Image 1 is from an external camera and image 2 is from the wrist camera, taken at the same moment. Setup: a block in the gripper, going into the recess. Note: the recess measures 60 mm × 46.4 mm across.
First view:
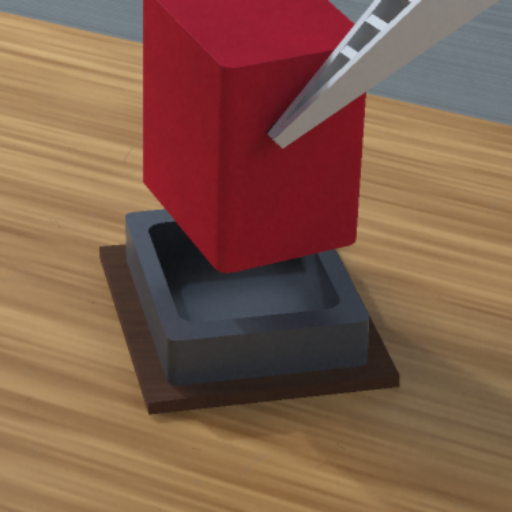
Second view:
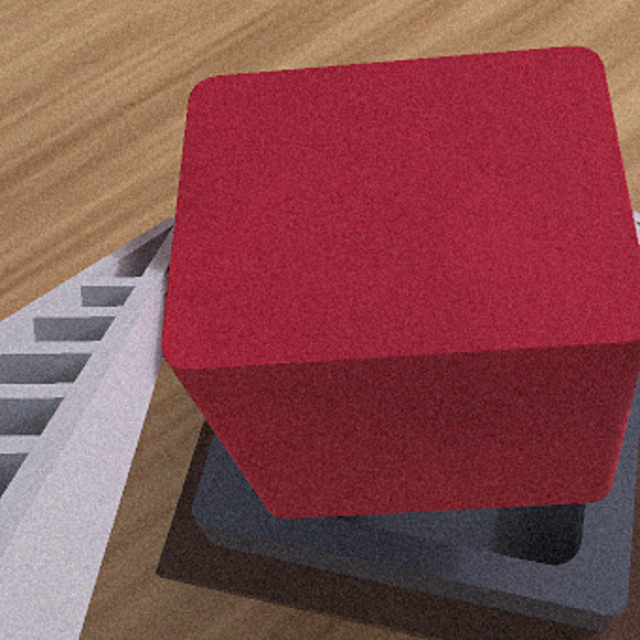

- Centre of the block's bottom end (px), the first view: (247, 210)
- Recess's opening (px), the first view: (241, 264)
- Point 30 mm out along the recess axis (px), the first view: (241, 171)
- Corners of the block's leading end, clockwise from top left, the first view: (138, 178), (272, 150), (361, 243), (220, 275)
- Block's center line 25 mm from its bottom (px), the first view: (250, 133)
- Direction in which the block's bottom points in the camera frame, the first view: [-0.04, 0.81, 0.59]
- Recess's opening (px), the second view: (430, 407)
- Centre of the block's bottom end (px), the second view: (430, 381)
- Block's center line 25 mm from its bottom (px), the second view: (419, 320)
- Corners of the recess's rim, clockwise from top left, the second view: (308, 270), (602, 323), (578, 571), (243, 498)
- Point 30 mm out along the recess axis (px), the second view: (430, 341)
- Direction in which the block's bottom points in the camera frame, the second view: [0.11, 0.60, 0.80]
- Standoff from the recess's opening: 17.4 mm
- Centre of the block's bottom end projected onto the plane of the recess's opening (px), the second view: (430, 416)
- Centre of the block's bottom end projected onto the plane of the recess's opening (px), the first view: (247, 263)
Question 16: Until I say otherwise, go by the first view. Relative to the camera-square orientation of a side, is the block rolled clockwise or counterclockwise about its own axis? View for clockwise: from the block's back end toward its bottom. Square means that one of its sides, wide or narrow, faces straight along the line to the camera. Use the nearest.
Counterclockwise
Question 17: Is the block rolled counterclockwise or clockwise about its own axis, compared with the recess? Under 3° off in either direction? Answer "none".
Counterclockwise
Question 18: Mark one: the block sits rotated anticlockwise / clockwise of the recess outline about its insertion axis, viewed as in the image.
anticlockwise
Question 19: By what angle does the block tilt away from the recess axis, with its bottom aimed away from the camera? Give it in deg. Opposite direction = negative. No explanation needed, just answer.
3
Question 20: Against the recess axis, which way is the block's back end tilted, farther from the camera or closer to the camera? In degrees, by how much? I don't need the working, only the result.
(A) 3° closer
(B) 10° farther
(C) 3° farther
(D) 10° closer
A
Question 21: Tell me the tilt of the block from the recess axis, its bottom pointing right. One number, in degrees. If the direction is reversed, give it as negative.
-1
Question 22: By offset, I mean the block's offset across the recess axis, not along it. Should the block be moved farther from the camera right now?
No
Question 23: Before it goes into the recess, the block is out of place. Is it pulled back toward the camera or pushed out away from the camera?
Pushed out
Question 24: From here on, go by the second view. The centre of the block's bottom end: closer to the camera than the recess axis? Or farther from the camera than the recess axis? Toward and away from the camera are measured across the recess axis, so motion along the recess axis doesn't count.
Closer
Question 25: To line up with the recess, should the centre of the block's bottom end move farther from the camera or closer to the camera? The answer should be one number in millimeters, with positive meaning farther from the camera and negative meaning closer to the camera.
1.8
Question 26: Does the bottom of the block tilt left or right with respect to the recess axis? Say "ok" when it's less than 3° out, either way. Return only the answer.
Right
